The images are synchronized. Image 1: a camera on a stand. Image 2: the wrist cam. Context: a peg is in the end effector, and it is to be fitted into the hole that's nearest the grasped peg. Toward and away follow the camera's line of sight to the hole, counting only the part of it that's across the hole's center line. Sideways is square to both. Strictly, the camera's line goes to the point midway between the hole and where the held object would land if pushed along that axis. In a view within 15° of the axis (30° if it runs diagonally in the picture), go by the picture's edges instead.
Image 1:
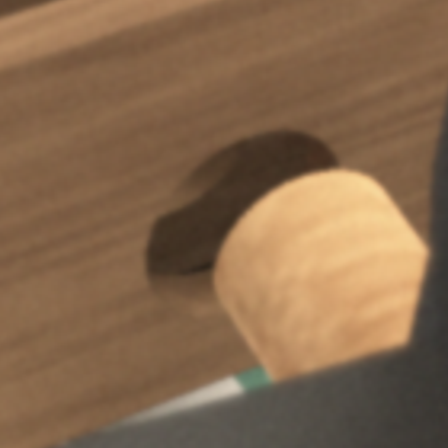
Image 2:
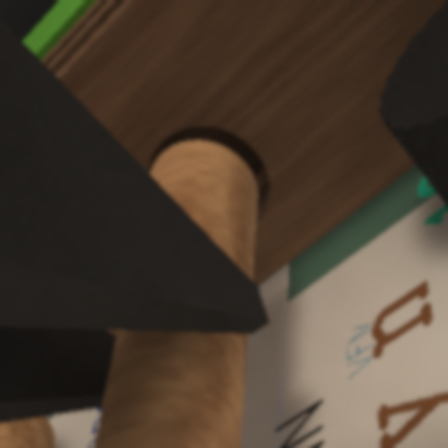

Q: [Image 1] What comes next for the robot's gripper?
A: Tilt the peg's tail end 5° to the right, pivoting on its tip. Shift the peg 2 mm to the left. Then push it straight in.
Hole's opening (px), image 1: [245, 224]
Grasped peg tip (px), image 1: [298, 240]
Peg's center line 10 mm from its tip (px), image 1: [354, 320]
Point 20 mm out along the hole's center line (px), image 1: [371, 371]
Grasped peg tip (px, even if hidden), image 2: [204, 189]
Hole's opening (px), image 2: [209, 188]
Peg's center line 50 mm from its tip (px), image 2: [172, 423]
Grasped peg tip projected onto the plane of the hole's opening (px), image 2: [207, 171]
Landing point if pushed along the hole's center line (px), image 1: [262, 199]
